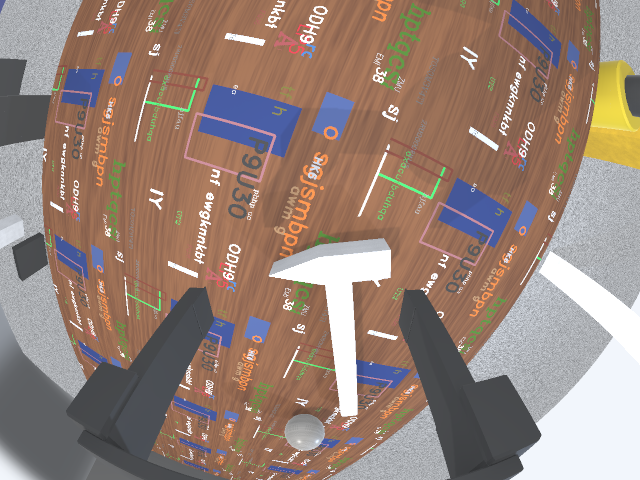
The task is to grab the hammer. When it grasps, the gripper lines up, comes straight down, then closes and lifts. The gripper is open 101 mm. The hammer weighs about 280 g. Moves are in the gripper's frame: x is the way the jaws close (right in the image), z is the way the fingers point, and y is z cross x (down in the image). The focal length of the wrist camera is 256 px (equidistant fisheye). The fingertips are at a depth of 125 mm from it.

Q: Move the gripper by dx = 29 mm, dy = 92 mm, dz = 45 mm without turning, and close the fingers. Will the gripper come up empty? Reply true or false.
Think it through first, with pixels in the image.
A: Open fingertips: (285, 361) and (402, 358)
Their height above the table: 25 mm
Way in: clear.
Between the pads: nothing. They close 9 mm short of it.
Answer: true

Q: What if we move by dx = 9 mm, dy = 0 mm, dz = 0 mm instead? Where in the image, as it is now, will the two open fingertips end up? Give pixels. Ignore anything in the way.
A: (224, 305) and (417, 305)

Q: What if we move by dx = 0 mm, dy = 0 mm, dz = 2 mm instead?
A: (211, 301) and (400, 304)

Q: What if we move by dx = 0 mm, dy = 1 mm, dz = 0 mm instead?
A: (211, 305) and (401, 307)

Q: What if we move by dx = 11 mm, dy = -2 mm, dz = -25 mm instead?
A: (211, 333) and (438, 333)

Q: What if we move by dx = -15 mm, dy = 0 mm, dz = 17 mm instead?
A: (198, 286) and (367, 289)

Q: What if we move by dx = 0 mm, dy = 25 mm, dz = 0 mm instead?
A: (219, 338) and (394, 341)

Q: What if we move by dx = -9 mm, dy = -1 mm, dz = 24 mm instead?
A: (210, 278) and (376, 280)

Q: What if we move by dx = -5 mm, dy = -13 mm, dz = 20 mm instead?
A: (211, 264) and (387, 266)
